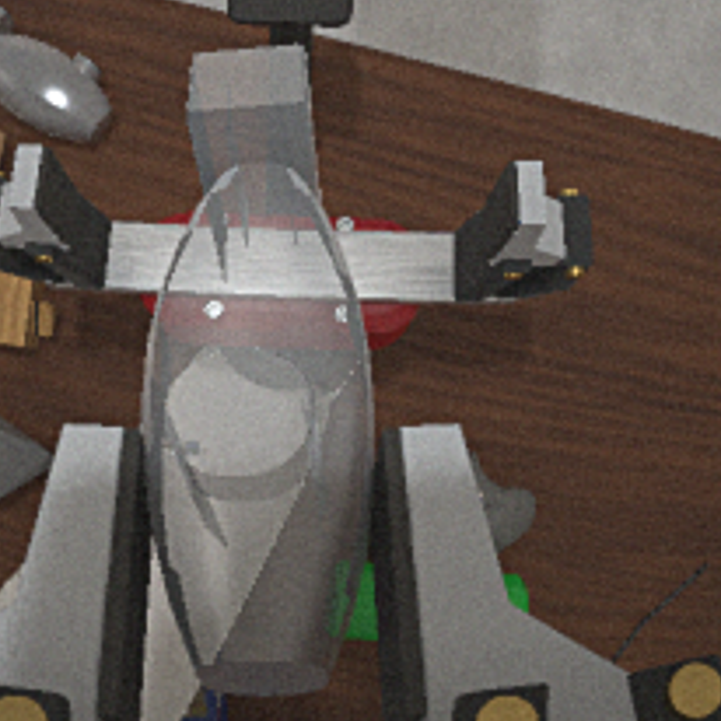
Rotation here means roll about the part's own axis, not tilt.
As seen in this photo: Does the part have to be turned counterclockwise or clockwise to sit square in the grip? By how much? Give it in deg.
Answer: 6 degrees clockwise
